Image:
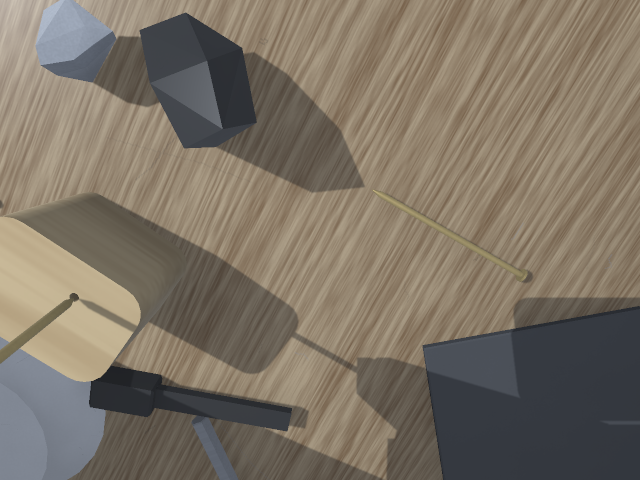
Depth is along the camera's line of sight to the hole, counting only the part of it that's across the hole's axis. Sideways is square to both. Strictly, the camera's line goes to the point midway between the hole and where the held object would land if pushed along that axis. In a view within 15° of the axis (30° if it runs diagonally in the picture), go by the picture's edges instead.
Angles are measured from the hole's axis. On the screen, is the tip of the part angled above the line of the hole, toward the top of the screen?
Yes
